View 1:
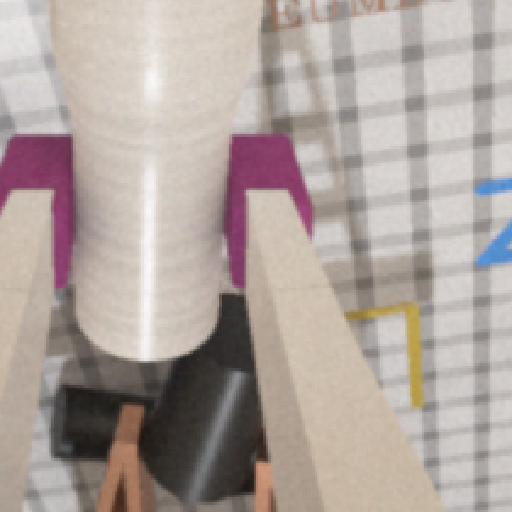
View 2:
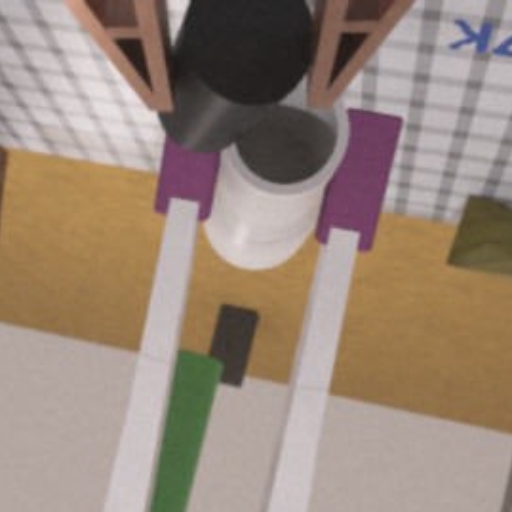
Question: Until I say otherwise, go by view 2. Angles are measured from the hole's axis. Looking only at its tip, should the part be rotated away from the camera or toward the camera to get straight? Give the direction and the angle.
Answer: Away from the camera, 2°
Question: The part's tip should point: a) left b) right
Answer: b
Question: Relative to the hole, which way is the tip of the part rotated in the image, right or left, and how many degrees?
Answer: Left, 12 degrees
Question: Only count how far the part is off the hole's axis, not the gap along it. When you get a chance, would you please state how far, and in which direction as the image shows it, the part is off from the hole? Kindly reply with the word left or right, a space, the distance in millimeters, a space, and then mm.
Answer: left 13.2 mm
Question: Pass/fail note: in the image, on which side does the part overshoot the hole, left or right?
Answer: Left
